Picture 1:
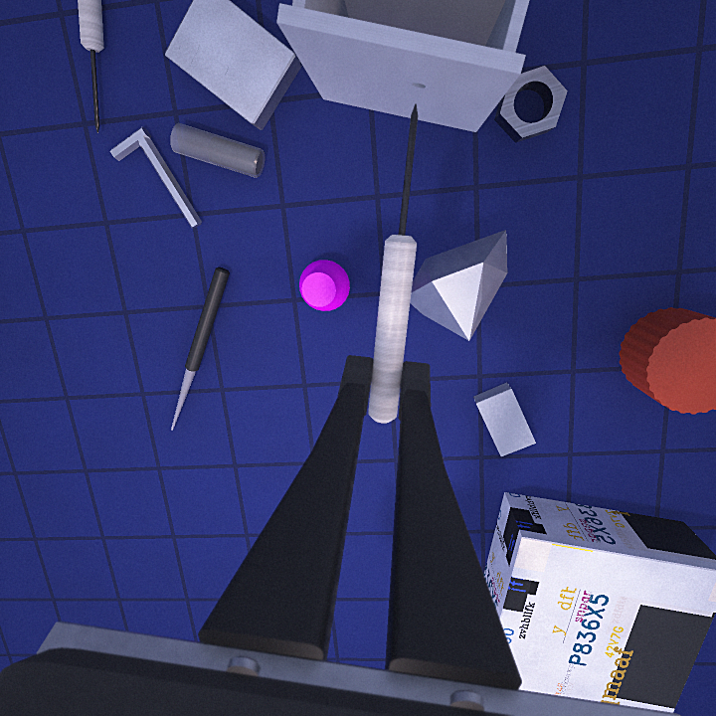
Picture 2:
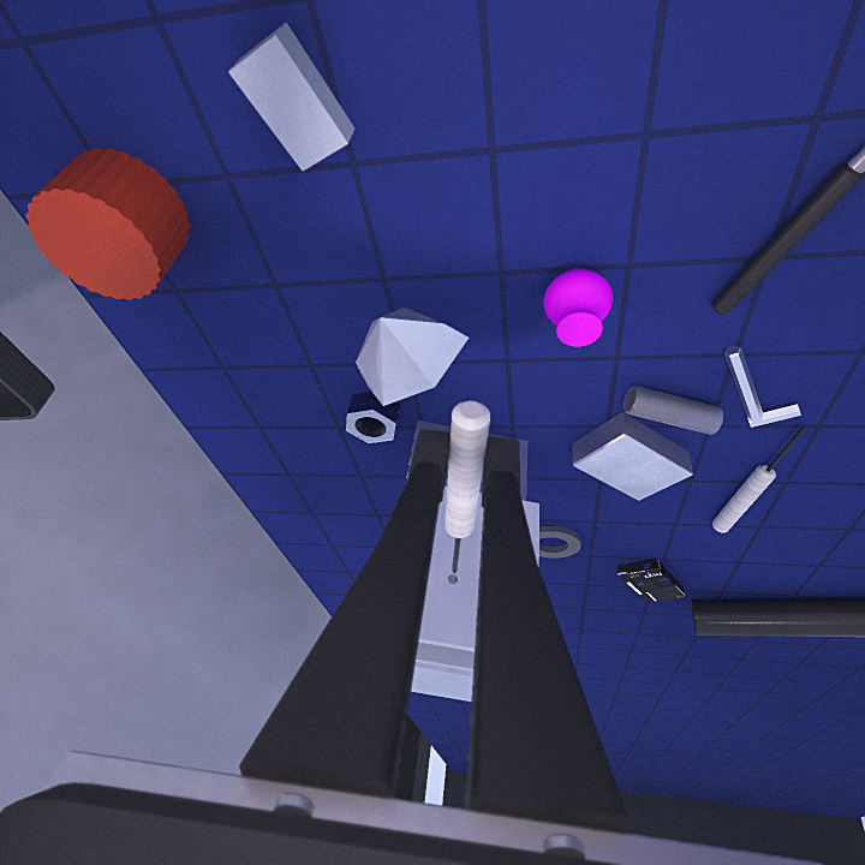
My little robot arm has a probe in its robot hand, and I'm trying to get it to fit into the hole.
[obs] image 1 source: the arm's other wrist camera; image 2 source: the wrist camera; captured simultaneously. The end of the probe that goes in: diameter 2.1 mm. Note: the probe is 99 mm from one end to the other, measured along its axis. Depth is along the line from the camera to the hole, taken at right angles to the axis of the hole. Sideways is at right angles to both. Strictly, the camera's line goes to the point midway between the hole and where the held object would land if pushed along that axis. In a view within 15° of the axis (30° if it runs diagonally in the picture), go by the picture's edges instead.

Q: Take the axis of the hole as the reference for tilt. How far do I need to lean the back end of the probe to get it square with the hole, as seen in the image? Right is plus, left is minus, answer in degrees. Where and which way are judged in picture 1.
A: -7°
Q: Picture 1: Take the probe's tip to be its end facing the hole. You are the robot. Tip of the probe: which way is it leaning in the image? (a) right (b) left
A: b
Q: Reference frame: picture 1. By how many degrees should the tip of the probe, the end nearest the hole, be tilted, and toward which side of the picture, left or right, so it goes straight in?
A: 7° to the right
